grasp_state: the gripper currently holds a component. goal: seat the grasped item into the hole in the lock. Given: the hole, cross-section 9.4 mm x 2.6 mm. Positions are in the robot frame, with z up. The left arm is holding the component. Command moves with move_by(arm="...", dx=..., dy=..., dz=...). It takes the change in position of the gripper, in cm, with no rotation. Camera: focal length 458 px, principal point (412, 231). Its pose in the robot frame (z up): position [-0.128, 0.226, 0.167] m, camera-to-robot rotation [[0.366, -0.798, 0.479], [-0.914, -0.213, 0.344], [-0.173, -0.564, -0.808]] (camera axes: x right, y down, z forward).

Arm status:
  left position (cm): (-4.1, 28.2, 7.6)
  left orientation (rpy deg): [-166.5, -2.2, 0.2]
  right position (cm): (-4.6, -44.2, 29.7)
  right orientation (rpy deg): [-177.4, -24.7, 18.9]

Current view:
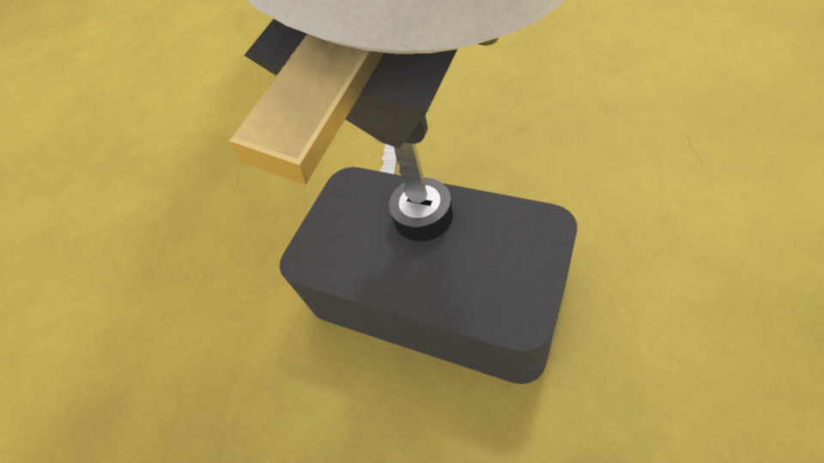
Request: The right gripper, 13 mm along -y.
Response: move_by(arm="right", dx=0.0, dy=-1.3, dz=0.0)

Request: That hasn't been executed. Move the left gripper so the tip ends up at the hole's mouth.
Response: move_by(arm="left", dx=0.0, dy=-0.1, dz=0.0)
